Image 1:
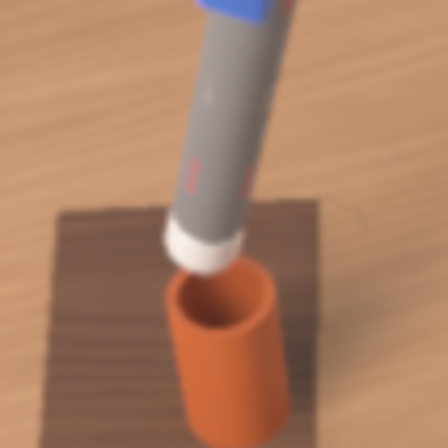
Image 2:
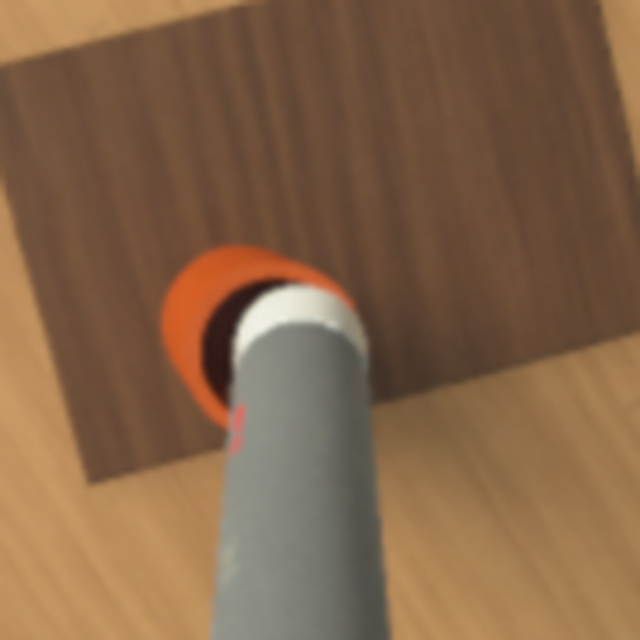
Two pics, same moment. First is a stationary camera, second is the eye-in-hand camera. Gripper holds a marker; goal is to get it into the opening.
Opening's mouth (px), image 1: x=220, y=295
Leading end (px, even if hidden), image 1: x=202, y=242
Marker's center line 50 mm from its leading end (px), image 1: x=229, y=114
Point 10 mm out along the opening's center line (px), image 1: x=215, y=264
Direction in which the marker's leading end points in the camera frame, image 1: [-0.16, 0.40, 0.90]
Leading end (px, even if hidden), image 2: x=300, y=343
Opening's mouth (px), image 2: x=274, y=352
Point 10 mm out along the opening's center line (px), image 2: x=284, y=360
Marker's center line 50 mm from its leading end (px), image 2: x=300, y=529
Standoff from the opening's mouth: 15.0 mm
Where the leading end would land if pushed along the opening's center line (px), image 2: x=284, y=331
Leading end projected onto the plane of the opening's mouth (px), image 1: x=210, y=289
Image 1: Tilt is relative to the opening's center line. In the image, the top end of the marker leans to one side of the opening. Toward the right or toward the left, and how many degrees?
Toward the right, 11°
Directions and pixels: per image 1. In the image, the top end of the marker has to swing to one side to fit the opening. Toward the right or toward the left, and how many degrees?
Toward the left, 11°
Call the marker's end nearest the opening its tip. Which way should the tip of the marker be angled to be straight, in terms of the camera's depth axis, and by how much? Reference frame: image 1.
Toward the camera, 13°
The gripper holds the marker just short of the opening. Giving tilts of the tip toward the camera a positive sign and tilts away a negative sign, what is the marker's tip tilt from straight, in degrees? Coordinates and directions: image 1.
-13°
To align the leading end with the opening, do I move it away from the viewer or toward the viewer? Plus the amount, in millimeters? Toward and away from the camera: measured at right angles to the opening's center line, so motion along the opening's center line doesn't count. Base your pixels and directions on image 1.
Toward, 2.2 mm
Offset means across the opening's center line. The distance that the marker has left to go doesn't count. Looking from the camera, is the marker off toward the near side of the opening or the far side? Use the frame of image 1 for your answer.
Far side
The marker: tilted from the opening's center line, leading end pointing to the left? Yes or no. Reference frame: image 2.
No
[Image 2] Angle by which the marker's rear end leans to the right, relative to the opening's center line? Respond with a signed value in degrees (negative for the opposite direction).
-8
